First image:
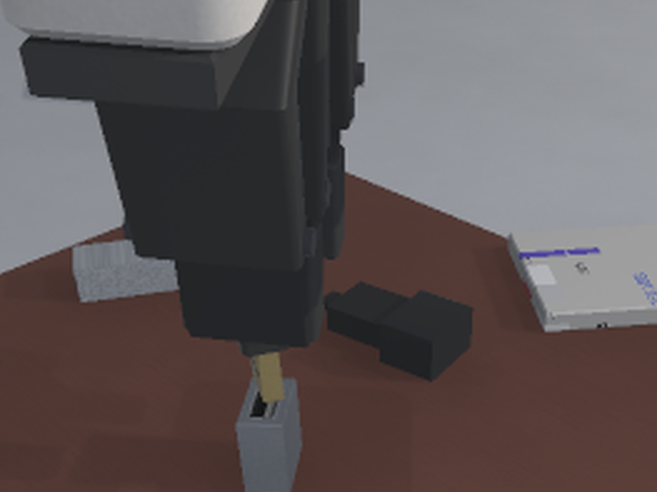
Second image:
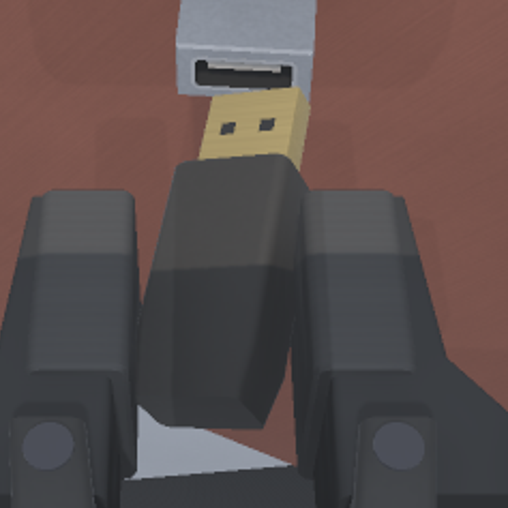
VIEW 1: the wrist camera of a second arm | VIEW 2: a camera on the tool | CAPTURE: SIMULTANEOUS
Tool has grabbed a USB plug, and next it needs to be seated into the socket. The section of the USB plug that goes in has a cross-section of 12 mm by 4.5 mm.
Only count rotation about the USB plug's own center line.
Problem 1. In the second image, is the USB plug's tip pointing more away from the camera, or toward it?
away
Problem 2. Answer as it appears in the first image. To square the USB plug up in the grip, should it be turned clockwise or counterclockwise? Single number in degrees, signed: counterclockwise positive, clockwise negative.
-25
